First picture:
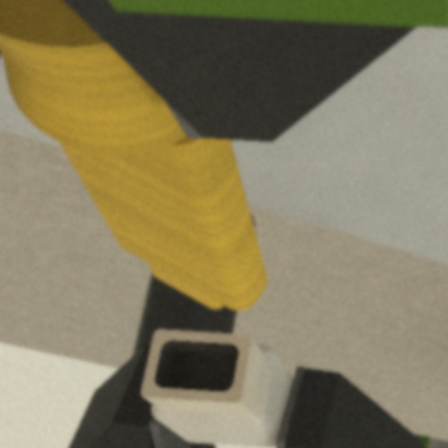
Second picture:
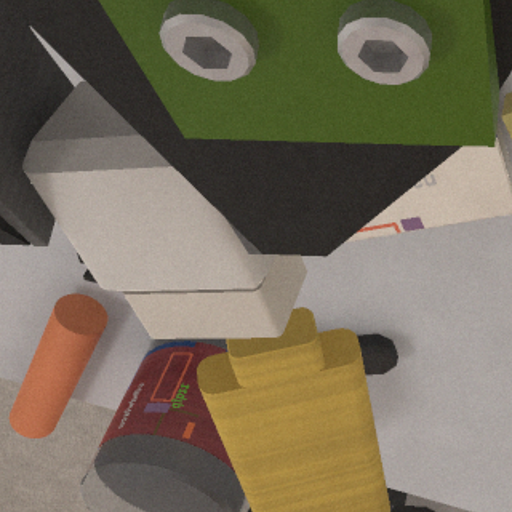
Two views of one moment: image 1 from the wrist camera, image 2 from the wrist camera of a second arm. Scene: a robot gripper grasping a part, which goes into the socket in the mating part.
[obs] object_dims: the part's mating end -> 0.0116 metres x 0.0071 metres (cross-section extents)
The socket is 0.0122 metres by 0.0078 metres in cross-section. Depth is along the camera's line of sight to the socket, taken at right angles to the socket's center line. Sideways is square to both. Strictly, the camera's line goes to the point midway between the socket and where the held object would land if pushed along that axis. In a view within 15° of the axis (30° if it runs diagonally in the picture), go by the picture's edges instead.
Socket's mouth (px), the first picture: (196, 365)
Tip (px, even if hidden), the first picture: (199, 274)
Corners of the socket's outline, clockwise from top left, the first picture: (162, 339), (240, 344), (231, 392), (152, 387)
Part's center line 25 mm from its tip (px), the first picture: (161, 186)
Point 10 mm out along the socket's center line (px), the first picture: (174, 343)
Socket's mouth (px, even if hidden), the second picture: (230, 302)
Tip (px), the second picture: (271, 331)
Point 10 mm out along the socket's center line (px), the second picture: (262, 364)
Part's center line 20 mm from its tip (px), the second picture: (299, 425)
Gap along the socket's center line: 13.8 mm
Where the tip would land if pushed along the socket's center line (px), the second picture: (231, 249)
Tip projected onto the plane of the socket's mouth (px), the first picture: (227, 311)
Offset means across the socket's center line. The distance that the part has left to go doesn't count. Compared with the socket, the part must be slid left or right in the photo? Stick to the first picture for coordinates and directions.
Left
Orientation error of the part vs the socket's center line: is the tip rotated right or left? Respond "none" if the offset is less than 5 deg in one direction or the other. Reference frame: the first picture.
Left
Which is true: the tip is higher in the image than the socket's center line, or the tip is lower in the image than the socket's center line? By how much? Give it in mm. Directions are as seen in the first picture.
8.9 mm higher
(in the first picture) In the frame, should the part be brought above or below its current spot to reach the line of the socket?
Below
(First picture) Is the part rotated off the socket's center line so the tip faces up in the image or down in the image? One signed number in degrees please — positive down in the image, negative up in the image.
0
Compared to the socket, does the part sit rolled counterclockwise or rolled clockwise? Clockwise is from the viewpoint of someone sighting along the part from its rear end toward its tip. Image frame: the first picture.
Clockwise
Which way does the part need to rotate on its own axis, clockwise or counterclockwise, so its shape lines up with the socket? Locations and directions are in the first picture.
Counterclockwise
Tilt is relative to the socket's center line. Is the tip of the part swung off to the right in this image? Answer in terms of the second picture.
Yes.
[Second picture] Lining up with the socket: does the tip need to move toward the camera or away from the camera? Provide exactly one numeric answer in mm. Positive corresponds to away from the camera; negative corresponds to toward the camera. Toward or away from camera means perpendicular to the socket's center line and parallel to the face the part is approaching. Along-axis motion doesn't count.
-9.3
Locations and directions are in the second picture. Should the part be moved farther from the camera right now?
No
